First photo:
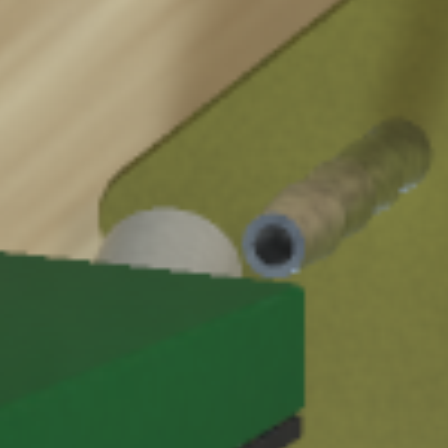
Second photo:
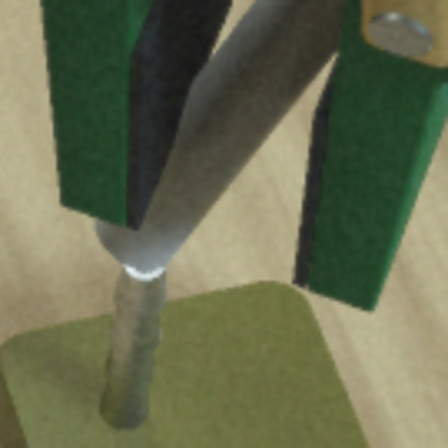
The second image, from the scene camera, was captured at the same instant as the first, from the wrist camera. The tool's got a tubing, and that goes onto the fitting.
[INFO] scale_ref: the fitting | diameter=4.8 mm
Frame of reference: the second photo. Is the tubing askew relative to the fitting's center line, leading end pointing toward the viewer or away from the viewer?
Toward

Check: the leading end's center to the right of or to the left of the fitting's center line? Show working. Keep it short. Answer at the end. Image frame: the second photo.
Leading end at [132, 235], fitting at [144, 262]
Gap along the axis ≈ 7.6 mm
Pushed straight on, it lands at [126, 286]
Its miss has a component of 15.2 px to the left
Scale that way ≈ 11.28 px/mm
Offset = 15.2 / 11.28 = 1.3 mm
So: Left

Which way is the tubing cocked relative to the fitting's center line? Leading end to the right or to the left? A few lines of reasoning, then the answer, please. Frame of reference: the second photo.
Leading end at [132, 235]
30 mm back along its center line: [295, 26]
If it were straight, that would be at [162, 14]
The difference has a component of 134.0 px to the right
At about 12.42 px/mm, that's 134.0 / 12.42 = 10.8 mm
Its tail end leans asin(10.8 / 30) = 21° that way, so its leading end points to the left
So: Left

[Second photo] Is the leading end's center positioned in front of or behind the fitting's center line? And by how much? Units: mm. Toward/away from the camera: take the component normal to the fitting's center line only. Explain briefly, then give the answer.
The second photo: leading end at [132, 235], fitting at [144, 262]
The first photo: leading end at [170, 267], fitting at [273, 245]
Let g be the gap along the axis, d the offset away from the second photo's camera, and s the offset to the right in the second photo
s ≈ -1.3 mm
In the second photo it looks 2.2 mm out along the axis: 0.59 g + 0.81 d = 2.2
In the first photo it looks 5.0 mm out along the axis: 0.41 g - 0.84 d + 0.36 s = 5.0
Solving: g = 7.6 mm, d = -2.8 mm
So: 2.8 mm in front

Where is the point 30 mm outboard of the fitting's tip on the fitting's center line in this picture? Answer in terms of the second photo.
[174, 49]

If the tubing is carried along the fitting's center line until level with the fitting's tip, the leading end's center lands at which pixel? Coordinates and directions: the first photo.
[222, 232]
